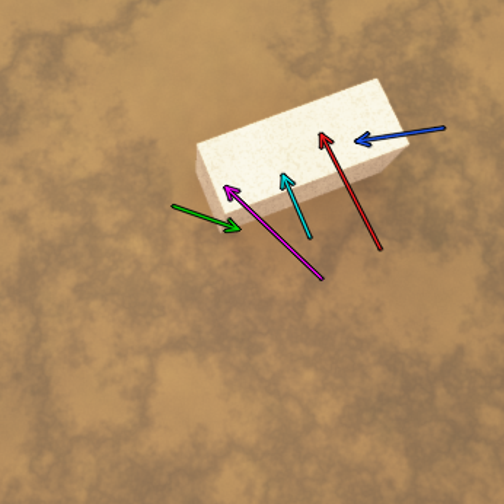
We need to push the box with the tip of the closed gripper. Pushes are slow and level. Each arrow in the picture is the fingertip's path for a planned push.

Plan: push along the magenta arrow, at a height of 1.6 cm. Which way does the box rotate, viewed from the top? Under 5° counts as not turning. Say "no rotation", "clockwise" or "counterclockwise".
clockwise
